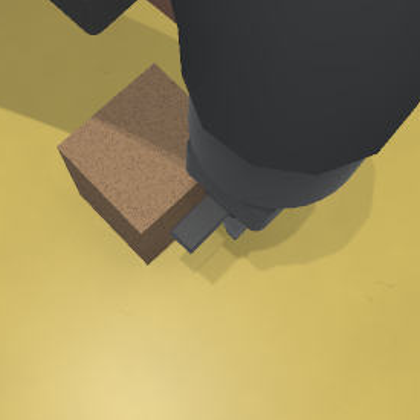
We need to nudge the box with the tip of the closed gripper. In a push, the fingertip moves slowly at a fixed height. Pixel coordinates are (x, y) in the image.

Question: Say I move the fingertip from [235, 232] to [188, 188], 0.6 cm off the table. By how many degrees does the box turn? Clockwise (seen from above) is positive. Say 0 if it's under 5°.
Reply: -9
